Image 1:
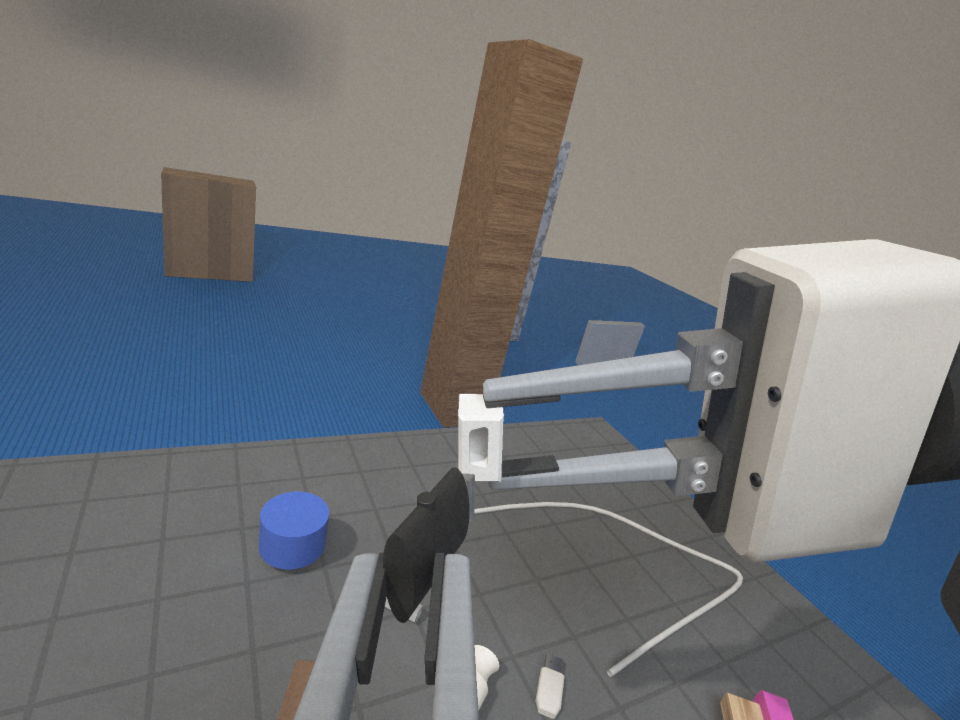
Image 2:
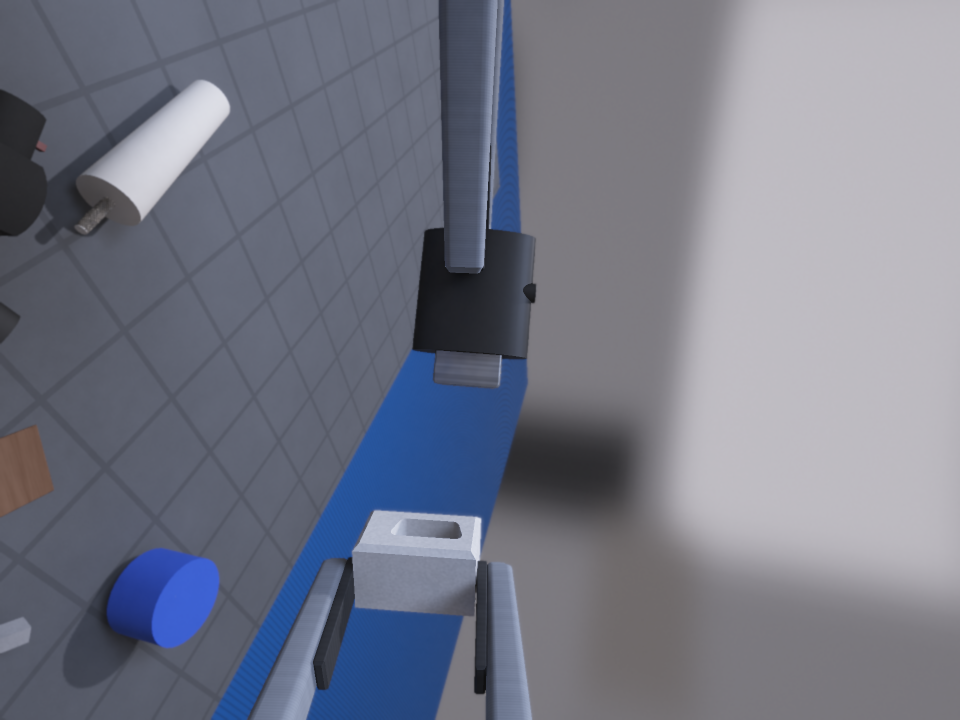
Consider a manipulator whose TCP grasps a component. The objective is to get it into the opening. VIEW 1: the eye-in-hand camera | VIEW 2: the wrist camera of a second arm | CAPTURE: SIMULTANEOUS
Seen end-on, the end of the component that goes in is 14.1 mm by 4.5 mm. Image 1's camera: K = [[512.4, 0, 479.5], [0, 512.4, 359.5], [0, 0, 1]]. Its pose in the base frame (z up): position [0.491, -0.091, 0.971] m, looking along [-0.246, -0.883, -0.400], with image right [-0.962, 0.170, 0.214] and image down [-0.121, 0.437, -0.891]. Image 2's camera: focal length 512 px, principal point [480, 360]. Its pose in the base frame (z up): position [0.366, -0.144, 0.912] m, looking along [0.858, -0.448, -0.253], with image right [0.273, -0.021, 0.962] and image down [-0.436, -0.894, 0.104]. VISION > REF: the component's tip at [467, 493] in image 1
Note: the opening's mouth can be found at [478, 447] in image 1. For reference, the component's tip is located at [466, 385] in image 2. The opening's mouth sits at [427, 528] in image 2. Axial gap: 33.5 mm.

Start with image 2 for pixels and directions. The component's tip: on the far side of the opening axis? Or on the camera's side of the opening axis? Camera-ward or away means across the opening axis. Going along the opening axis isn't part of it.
Far side
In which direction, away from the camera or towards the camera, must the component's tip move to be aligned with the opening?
Towards
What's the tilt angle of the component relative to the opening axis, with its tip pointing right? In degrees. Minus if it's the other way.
-4.9
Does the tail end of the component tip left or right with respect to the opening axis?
Right
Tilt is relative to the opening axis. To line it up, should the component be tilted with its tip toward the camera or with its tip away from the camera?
Tilt it 24.8° with its tip away from the camera.
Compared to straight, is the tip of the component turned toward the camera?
Yes
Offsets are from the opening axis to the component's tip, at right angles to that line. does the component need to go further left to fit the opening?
yes
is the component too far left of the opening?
no
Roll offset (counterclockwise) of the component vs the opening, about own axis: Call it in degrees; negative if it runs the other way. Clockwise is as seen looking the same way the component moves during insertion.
0.0
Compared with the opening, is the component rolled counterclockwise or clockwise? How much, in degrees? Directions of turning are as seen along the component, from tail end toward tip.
0.0°
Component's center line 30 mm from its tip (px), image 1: [407, 569]
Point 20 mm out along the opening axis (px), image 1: [478, 485]
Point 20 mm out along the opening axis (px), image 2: [427, 448]
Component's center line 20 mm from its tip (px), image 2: [474, 294]
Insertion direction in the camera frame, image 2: [-0.03, 0.96, 0.29]
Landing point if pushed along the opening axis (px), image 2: [463, 522]
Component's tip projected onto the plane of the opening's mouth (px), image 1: [469, 427]
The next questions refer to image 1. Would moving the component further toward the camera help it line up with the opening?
No
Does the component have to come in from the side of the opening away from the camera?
No
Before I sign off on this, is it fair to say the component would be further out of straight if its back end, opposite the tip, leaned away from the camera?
No
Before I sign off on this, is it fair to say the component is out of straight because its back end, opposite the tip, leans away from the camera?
No
